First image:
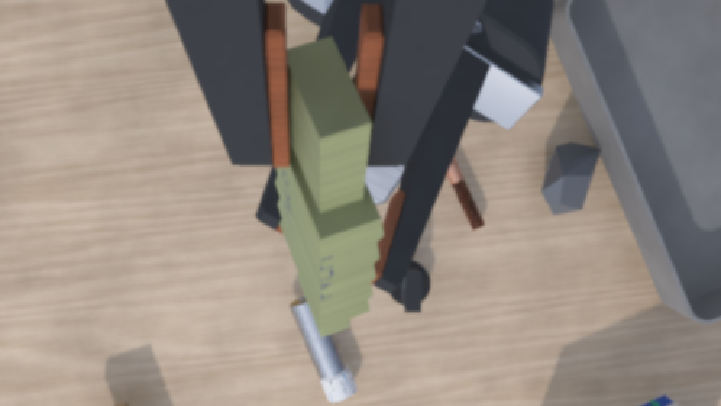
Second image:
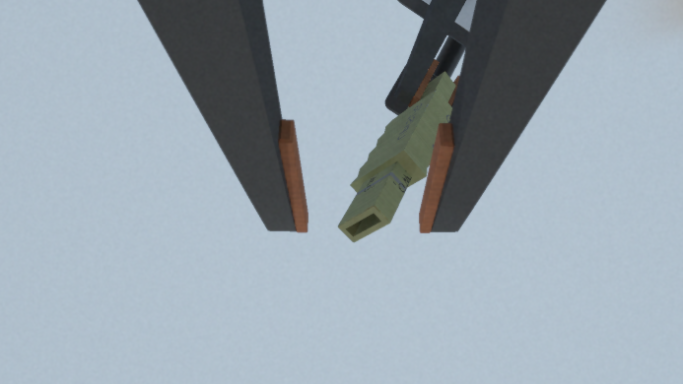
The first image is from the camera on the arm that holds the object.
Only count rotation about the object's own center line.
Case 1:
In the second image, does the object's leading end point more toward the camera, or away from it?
Toward
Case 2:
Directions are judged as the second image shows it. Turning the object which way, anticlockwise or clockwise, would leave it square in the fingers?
Anticlockwise
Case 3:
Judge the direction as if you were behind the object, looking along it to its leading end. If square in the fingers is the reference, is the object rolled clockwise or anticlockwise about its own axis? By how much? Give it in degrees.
20° anticlockwise
